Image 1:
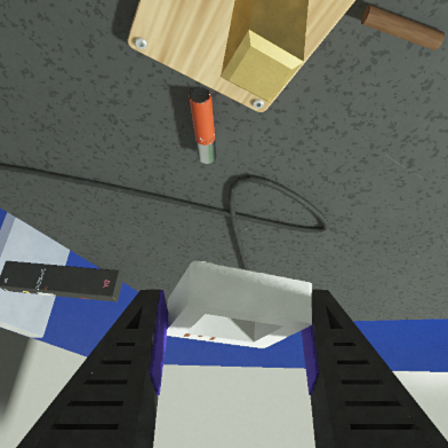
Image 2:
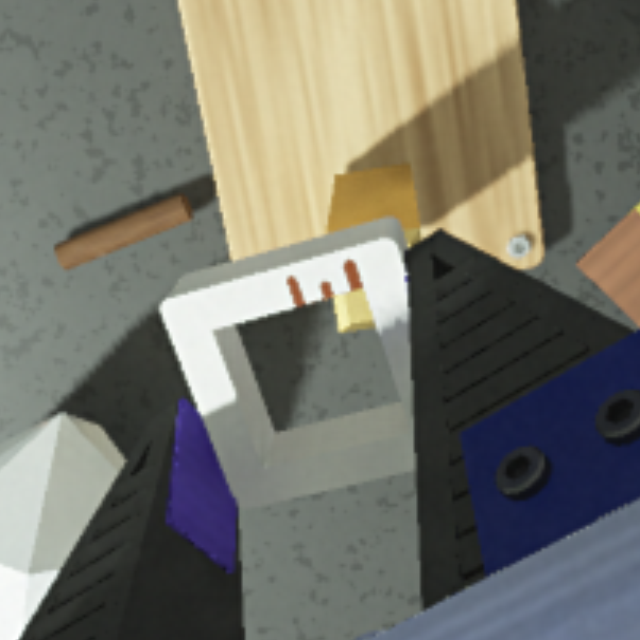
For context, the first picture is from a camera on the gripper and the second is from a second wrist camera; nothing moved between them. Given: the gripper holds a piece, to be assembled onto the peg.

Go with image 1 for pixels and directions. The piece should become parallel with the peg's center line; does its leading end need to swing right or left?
right

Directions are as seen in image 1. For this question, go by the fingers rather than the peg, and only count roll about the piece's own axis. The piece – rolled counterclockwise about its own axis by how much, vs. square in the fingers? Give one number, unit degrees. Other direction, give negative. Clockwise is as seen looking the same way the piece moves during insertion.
-19

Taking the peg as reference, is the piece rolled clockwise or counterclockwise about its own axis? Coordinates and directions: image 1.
counterclockwise

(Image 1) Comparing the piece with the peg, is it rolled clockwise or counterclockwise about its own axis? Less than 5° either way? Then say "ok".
counterclockwise

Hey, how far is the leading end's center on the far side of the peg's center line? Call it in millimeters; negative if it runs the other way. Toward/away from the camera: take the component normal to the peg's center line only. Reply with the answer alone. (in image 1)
11.6

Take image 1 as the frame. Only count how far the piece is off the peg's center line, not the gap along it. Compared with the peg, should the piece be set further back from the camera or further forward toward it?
Further forward
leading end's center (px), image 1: [234, 291]
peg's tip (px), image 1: [259, 75]
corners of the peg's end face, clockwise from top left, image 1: [251, 45], [292, 69], [267, 100], [229, 80]
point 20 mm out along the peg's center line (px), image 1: [251, 134]
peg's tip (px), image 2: [379, 284]
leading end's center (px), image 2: [321, 350]
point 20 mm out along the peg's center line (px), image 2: [380, 322]
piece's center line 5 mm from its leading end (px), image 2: [316, 366]
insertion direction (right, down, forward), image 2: [0.06, -0.35, 0.94]
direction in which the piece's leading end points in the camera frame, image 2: [0.12, -0.37, 0.92]
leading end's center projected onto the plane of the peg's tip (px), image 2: [336, 232]
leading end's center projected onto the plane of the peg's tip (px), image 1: [258, 109]

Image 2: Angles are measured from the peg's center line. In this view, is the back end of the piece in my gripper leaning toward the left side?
Yes

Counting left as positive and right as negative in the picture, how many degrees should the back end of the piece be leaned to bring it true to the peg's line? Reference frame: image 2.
-4°
